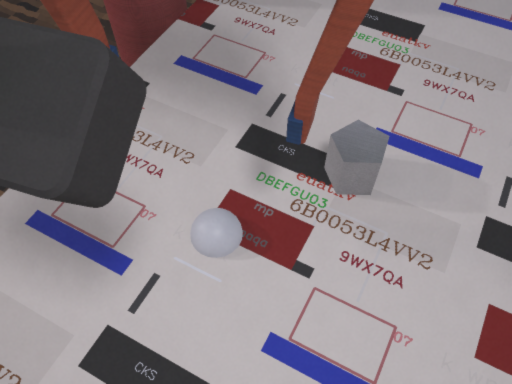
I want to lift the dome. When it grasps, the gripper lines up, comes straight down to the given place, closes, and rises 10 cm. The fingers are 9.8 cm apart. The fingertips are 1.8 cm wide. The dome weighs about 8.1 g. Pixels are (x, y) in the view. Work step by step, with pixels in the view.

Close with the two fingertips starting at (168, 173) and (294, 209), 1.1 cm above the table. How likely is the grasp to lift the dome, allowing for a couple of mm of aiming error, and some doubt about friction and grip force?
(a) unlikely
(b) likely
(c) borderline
Way in: clear.
Between the pads: nothing. They close 0.7 cm to the side of it.
Answer: a
